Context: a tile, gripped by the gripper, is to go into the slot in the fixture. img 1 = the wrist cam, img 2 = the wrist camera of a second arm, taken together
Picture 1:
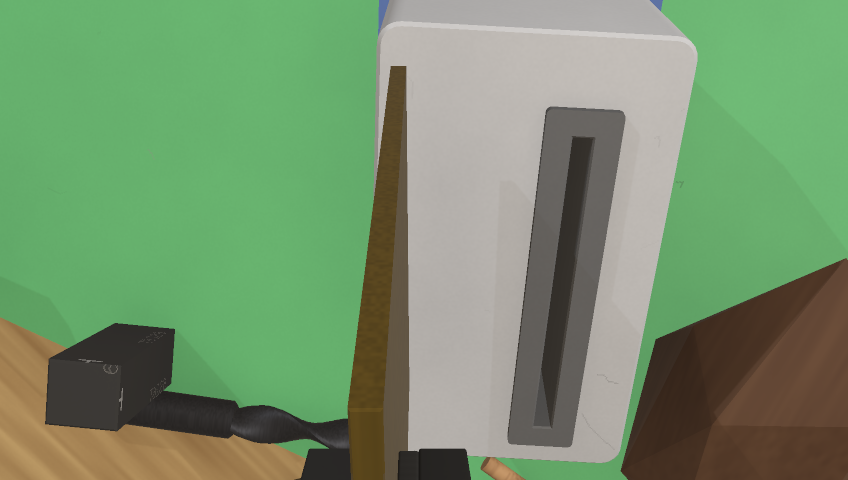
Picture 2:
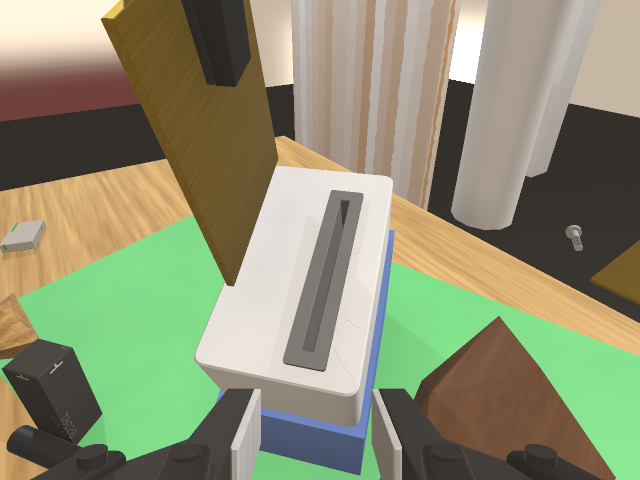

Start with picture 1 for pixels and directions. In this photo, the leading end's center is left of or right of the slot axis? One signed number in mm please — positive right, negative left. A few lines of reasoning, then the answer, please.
Leading end at [400, 240], slot at [560, 296]
Gap along the axis ≈ 7.4 mm
Pushed straight in, it lands at [402, 223]
Its miss has a component of 152.1 px left
Scale that way ≈ 4.84 px/mm
Offset = 152.1 / 4.84 = 31.4 mm
=> -31.4
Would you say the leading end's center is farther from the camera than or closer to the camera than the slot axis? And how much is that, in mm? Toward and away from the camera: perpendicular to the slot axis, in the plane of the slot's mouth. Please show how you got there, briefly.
Picture 1: leading end at [400, 240], slot at [560, 296]
Picture 2: leading end at [255, 214], slot at [328, 265]
Let g be the gap along the axis, d the offset away from picture 1's camera, and s the offset to the right in picture 1
s ≈ -31.4 mm
In picture 1 it looks -17.0 mm out along the axis: 0.53 g + 0.84 d + 0.14 s = -17.0
In picture 2 it looks 24.7 mm out along the axis: 0.55 g - 0.82 d - 0.14 s = 24.7
Solving: g = 7.5 mm, d = -19.7 mm
=> closer, 19.7 mm
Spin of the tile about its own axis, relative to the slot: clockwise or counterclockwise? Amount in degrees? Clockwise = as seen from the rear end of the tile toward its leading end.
counterclockwise, 3°
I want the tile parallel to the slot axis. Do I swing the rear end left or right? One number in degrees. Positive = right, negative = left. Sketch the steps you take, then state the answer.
Leading end at [400, 240]
50 mm back along its center line: [392, 401]
If it were straight, that would be at [382, 401]
The difference has a component of 9.6 px right
At about 6.97 px/mm, that's 9.6 / 6.97 = 1.4 mm
Its rear end leans asin(1.4 / 50) = 2° that way, so its leading end points left
=> -2
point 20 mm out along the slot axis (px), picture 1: [572, 350]
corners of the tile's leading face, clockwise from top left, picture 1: [390, 66], [406, 66], [409, 383], [396, 383]
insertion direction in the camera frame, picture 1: [0.03, -0.46, 0.89]
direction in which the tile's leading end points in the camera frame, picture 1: [0.00, -0.46, 0.89]
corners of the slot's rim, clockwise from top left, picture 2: [340, 199], [349, 200], [312, 351], [301, 349]
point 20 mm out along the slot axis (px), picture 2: [324, 235]
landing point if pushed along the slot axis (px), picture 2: [259, 226]
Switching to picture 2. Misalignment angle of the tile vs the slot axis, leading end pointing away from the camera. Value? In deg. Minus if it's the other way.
1
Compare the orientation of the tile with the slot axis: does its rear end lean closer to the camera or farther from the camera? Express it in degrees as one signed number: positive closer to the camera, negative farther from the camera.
1
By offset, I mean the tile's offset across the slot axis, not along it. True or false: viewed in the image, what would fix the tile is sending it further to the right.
True
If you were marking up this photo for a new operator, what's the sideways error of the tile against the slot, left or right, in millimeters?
Left, 24.0 mm
